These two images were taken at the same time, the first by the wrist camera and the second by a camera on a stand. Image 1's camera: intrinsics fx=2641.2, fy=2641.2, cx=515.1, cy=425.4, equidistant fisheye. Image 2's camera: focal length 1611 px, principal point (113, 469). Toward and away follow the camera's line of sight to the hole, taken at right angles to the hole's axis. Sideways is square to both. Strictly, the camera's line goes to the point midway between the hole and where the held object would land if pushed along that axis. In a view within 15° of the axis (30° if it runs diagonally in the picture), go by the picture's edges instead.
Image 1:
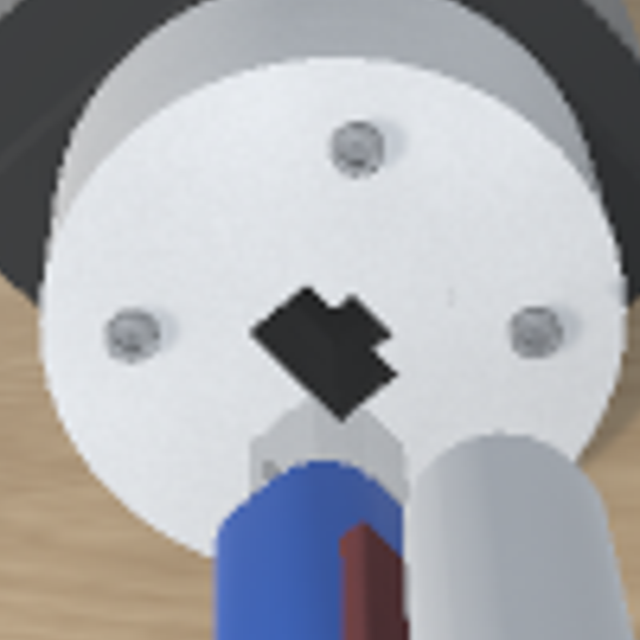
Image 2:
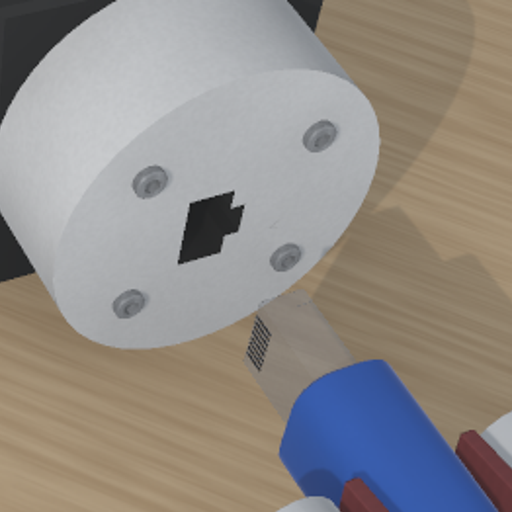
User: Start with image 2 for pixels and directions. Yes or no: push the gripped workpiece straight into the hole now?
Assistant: Yes. It's lined up and straight, so push it straight in.

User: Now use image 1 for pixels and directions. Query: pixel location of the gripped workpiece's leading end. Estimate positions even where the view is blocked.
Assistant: (329, 463)

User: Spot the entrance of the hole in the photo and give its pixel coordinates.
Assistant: (323, 353)

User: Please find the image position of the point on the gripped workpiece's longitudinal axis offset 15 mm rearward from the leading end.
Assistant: (337, 565)

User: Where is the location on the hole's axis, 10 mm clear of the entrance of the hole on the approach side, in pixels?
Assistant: (327, 411)

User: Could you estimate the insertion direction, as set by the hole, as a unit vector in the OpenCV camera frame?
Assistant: [-0.09, -0.49, 0.86]

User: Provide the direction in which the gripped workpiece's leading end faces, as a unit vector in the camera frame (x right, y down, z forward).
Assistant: [-0.10, -0.49, 0.87]

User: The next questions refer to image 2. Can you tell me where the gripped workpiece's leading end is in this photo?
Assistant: (272, 324)

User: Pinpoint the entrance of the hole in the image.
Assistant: (205, 228)

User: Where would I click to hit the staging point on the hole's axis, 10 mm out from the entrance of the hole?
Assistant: (241, 279)

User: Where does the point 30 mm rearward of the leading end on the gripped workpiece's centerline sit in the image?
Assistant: (395, 500)

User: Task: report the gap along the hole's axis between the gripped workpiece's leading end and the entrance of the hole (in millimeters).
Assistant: 18.4 mm

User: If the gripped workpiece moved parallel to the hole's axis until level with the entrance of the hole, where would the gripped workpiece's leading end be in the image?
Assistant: (205, 228)

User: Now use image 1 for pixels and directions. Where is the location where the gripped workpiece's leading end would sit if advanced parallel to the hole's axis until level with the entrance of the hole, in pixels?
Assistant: (322, 353)
